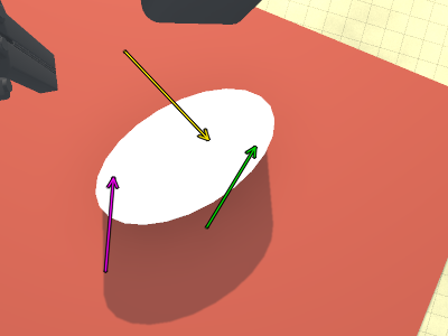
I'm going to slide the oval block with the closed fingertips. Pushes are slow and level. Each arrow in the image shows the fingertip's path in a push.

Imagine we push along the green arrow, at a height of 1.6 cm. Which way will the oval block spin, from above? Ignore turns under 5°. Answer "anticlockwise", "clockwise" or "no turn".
anticlockwise
